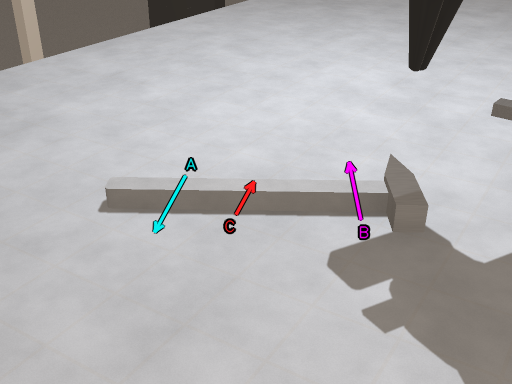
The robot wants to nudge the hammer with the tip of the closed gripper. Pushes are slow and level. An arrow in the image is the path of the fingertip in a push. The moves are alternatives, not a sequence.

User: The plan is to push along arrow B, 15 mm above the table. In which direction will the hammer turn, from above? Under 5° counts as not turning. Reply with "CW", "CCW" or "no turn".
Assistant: CW

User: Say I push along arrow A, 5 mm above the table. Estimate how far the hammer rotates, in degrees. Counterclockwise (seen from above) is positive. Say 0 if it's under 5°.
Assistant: 21
